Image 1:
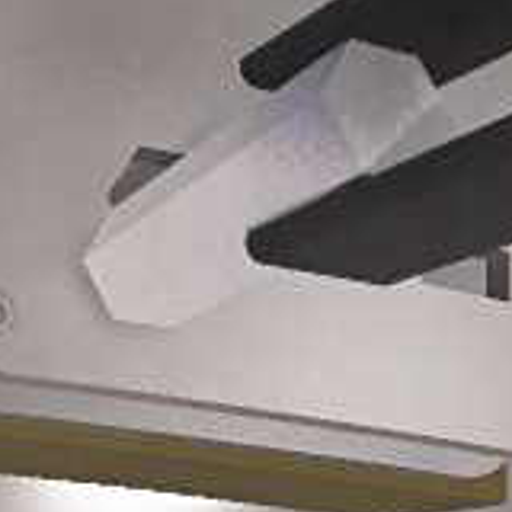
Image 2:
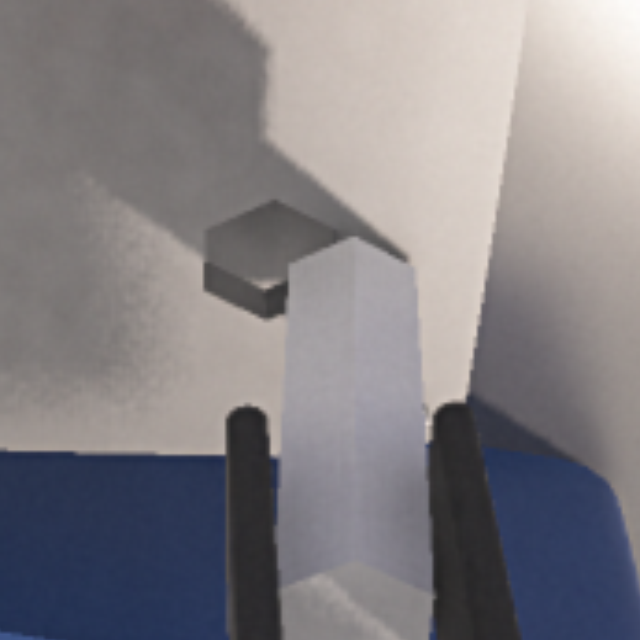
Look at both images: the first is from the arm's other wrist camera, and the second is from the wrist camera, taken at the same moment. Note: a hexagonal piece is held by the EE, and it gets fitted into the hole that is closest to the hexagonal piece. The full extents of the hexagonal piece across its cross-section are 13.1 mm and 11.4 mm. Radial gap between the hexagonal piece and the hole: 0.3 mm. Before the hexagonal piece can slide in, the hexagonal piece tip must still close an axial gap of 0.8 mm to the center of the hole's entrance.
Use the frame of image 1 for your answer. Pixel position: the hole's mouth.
(168,206)
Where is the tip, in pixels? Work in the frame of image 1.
(141,269)
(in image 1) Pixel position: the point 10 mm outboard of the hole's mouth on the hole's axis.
(211,178)
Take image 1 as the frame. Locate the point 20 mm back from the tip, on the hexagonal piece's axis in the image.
(245,203)
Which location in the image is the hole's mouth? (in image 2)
(270,261)
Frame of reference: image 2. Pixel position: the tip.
(351,296)
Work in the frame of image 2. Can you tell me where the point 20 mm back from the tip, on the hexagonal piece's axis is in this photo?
(351,435)
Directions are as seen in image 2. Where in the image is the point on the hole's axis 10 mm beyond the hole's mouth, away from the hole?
(275,333)
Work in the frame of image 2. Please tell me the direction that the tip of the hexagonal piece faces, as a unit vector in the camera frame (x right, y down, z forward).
[0.06, -0.49, 0.87]
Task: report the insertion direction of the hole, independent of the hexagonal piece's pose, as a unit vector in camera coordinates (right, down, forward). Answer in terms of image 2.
[-0.02, -0.55, 0.83]
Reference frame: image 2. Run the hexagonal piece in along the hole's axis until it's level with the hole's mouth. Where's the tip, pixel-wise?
(350,291)
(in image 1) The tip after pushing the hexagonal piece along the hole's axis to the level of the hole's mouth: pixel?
(138,270)
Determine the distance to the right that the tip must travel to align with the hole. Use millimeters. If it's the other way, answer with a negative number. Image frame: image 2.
-6.9
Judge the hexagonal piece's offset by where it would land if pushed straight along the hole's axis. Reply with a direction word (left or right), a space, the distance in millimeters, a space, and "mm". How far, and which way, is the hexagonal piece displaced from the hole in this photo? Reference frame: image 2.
right 6.9 mm
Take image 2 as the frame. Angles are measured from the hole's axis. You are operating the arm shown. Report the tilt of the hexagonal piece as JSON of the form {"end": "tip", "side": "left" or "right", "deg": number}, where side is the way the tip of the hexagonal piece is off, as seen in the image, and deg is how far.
{"end": "tip", "side": "right", "deg": 3.9}
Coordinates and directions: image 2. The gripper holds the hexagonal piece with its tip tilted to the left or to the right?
The tip is tilted to the right.
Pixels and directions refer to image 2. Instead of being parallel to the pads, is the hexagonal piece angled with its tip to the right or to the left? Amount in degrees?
4.5° right
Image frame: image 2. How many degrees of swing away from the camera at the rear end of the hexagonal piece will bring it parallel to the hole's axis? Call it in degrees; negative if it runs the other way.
+4.7
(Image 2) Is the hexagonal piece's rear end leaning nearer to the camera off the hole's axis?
yes
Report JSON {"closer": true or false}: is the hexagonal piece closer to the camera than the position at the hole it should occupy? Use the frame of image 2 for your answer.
{"closer": false}
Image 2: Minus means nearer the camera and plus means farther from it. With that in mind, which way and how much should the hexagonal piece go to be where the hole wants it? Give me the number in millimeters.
-4.2 mm
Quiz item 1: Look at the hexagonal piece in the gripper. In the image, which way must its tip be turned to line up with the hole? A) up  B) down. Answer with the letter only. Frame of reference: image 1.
A
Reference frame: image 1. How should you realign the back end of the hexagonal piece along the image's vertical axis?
Tilt it down
